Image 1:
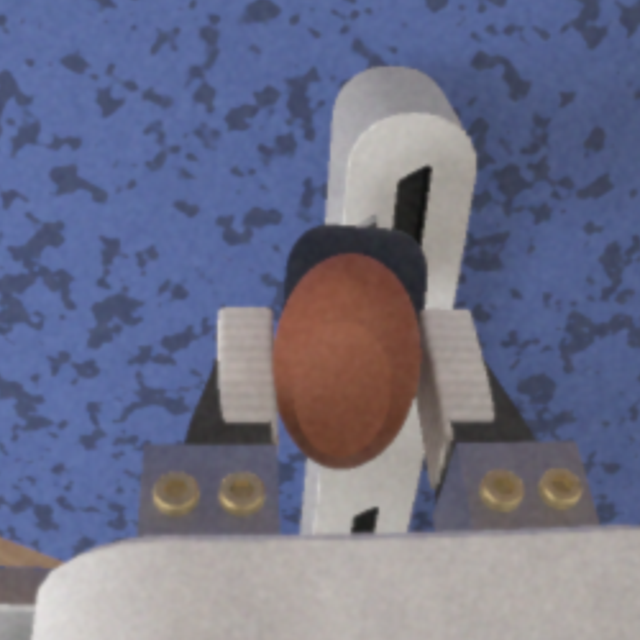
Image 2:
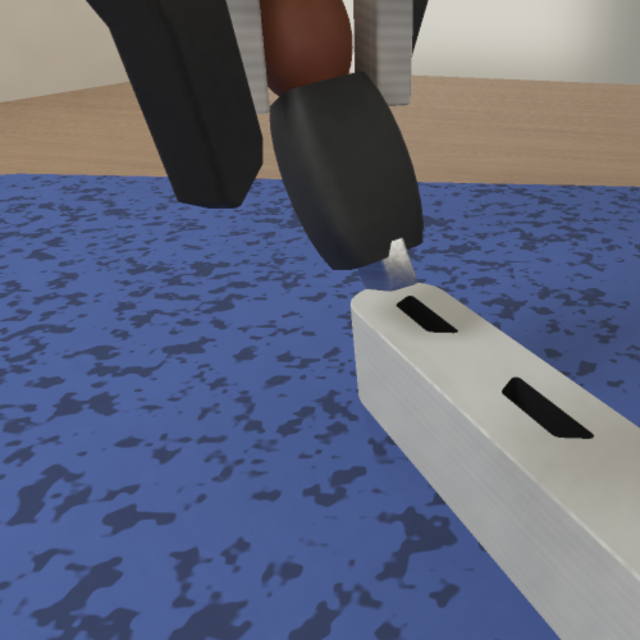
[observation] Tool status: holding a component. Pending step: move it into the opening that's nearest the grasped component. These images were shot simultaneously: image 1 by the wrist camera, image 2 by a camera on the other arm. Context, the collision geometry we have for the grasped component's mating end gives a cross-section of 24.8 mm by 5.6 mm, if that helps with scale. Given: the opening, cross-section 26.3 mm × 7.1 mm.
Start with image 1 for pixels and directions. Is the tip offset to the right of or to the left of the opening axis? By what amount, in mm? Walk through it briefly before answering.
Tip at (359, 272), opening at (409, 220)
Gap along the axis ≈ 12.4 mm
Pushed straight in, it lands at (352, 241)
Its miss has a component of 60.3 px left
Scale that way ≈ 4.67 px/mm
Offset = 60.3 / 4.67 = 12.9 mm
Answer: Left, 12.9 mm
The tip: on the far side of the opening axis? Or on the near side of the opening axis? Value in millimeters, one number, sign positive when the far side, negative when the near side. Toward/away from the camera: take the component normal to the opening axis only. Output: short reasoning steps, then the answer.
Image 1: tip at (359, 272), opening at (409, 220)
Image 2: tip at (387, 286), opening at (422, 315)
Let g be the gap along the axis, d the offset away from image 1's camera, and s the offset to the right in image 1
s ≈ -12.9 mm
In image 1 it looks 6.7 mm out along the axis: 0.51 g + 0.86 d + 0.06 s = 6.7
In image 2 it looks 6.9 mm out along the axis: 0.91 g - 0.29 d + 0.31 s = 6.9
Solving: g = 12.4 mm, d = 1.3 mm
Answer: +1.3
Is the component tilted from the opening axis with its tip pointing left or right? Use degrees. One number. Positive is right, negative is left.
+3
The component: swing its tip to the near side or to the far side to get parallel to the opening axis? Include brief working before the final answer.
Tip at (359, 272)
50 mm back along its center line: (348, 351)
If it were straight, that would be at (396, 444)
The difference has a component of 87.2 px to the near side
At about 4.91 px/mm, that's 87.2 / 4.91 = 17.8 mm
Its rear end leans asin(17.8 / 50) = 21° that way, so its tip points to the far side
Answer: Near side
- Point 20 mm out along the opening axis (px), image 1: (426, 270)
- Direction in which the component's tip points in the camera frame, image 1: [0.17, -0.36, 0.92]
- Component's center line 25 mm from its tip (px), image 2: (348, 179)
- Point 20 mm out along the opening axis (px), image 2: (420, 240)
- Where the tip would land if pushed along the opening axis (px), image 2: (390, 333)
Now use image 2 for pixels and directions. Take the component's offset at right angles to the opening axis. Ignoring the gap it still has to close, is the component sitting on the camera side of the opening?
Yes
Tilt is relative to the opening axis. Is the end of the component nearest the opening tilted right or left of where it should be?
right
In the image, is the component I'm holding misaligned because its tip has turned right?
Yes
